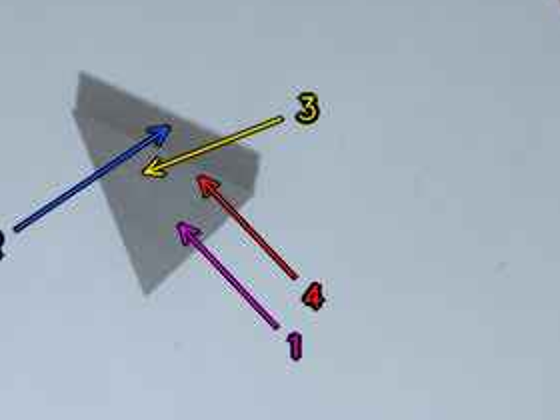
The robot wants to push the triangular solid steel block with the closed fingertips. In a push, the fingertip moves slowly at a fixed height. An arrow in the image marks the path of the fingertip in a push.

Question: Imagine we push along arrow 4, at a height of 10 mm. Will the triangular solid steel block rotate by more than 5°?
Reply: Yes
